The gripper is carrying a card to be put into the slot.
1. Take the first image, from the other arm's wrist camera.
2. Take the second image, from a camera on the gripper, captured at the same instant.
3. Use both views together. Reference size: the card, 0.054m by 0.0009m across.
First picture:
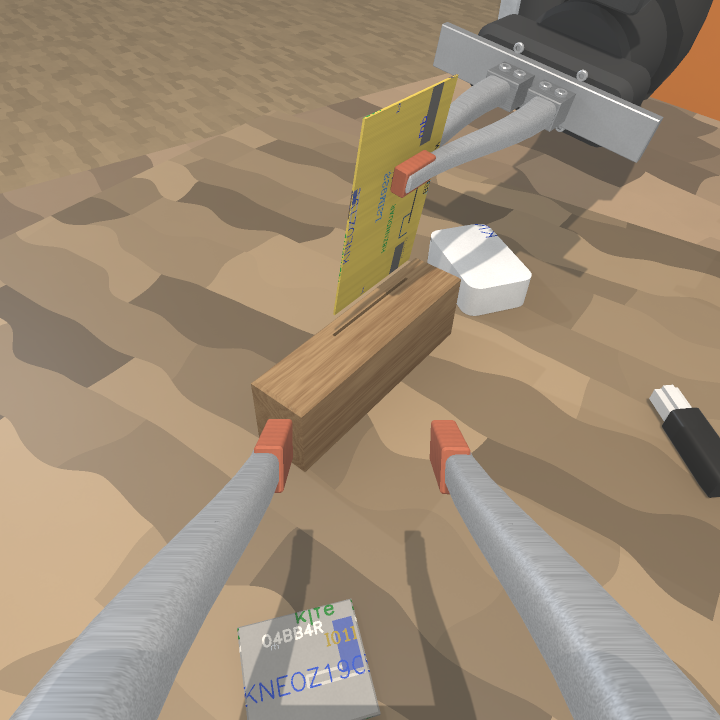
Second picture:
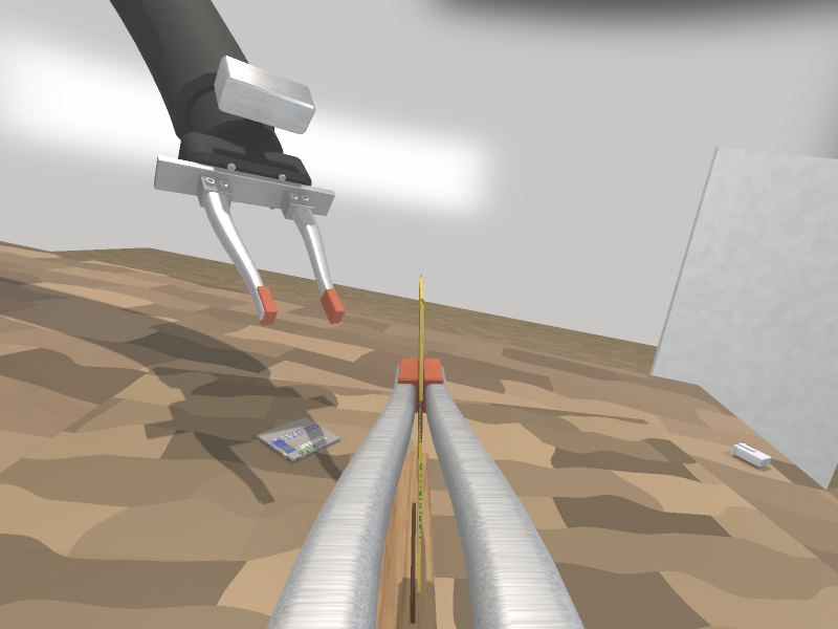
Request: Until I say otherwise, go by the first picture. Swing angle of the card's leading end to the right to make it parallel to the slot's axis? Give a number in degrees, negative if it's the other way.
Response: +7
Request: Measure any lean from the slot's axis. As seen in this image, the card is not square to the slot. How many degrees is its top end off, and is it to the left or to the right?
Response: 7 degrees, to the right
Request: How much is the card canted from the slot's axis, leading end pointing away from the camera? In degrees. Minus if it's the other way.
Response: +5
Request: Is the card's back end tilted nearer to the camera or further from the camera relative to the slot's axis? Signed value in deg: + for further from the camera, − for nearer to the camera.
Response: -5
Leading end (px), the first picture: [373, 285]
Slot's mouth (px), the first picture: [372, 305]
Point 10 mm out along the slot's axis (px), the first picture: [373, 287]
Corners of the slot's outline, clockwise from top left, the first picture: [333, 333], [404, 278], [407, 279], [336, 335]
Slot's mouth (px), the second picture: [413, 552]
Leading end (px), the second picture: [418, 526]
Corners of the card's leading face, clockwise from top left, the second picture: [417, 482], [419, 482], [420, 588], [417, 588]
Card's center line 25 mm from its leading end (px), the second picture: [419, 463]
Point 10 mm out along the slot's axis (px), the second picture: [417, 528]
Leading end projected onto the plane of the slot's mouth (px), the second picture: [413, 552]
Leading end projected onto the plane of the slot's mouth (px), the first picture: [372, 304]
